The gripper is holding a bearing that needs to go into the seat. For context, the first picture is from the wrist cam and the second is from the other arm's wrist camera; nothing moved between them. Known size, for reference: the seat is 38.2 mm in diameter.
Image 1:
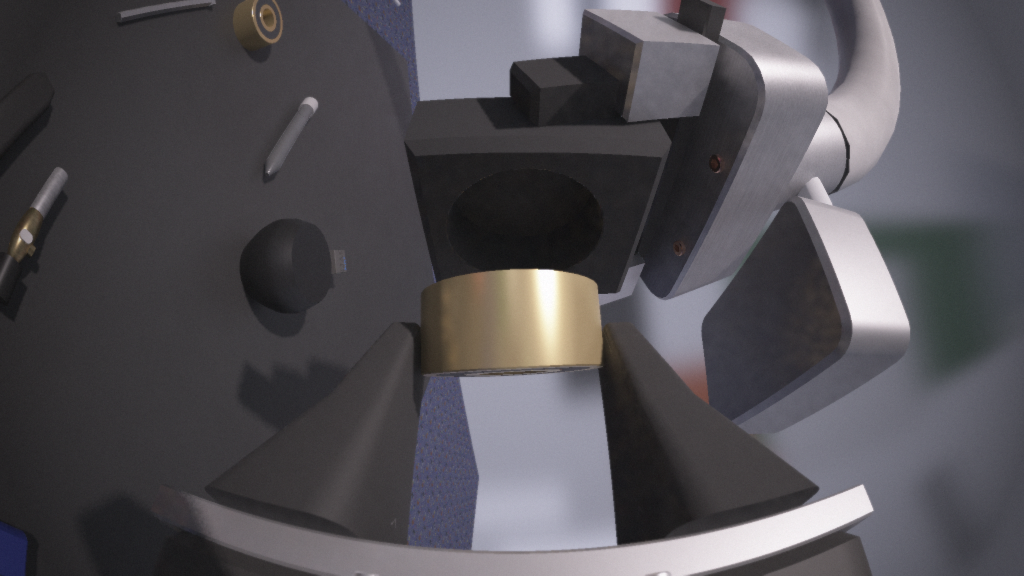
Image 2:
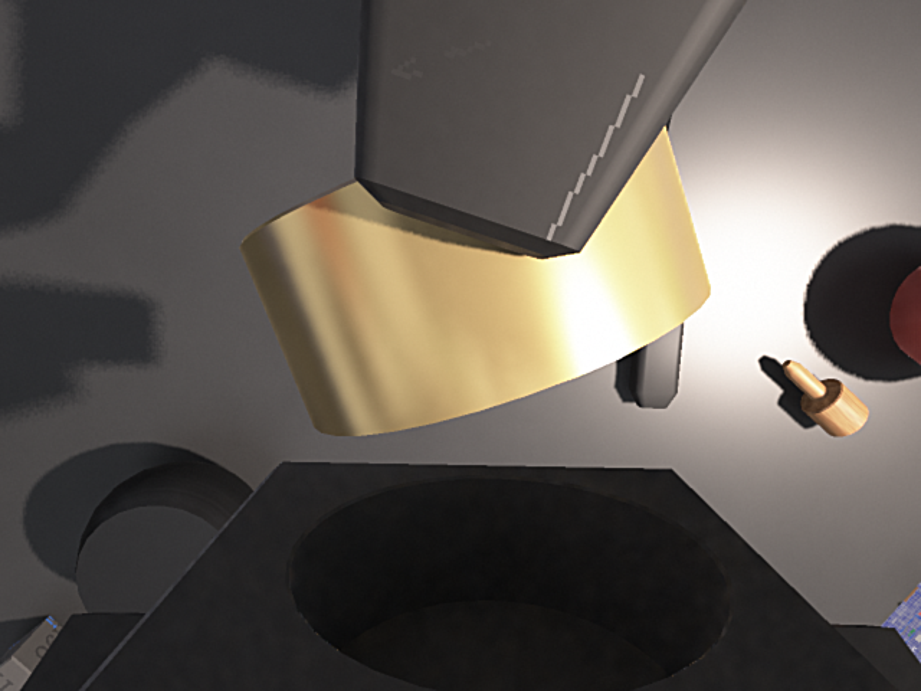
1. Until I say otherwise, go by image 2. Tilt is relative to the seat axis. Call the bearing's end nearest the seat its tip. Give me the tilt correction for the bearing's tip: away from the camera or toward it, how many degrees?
Toward the camera, 4°

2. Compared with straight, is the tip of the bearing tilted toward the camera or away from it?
The tip is tilted 4° away from the camera.

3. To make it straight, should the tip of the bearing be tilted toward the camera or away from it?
The tip should be tilted 4° toward the camera.

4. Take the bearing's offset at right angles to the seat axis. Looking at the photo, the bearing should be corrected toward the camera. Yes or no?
Yes

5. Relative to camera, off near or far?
Far

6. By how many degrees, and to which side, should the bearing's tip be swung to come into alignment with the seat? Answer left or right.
21 degrees, left

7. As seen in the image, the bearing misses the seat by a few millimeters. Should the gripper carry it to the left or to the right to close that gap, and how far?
To the right, 1 mm

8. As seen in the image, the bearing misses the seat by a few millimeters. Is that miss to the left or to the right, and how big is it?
To the left, 1 mm

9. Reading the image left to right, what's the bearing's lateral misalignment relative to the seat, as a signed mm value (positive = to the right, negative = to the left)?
-1 mm
